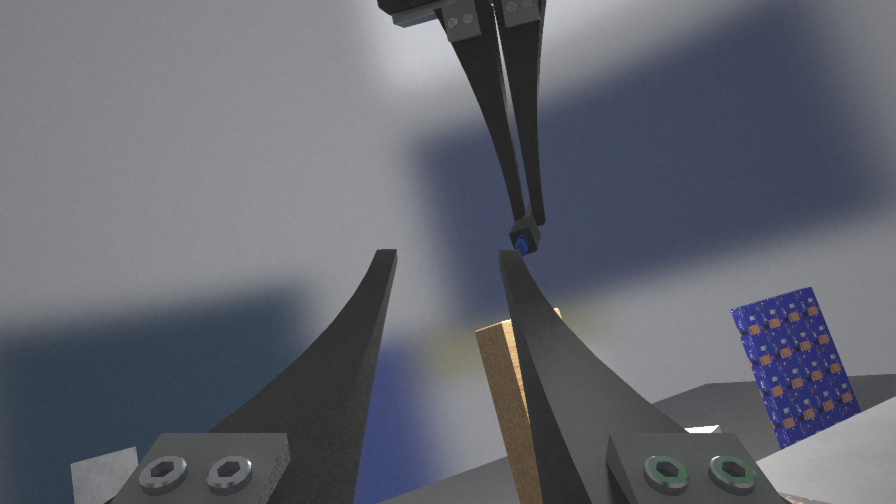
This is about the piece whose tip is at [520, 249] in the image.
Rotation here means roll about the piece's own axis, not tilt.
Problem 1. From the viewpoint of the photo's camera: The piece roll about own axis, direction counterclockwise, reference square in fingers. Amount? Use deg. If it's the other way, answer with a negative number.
10
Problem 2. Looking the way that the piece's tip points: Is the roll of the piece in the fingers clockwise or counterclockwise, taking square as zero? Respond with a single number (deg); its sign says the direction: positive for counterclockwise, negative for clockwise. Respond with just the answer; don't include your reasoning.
-10
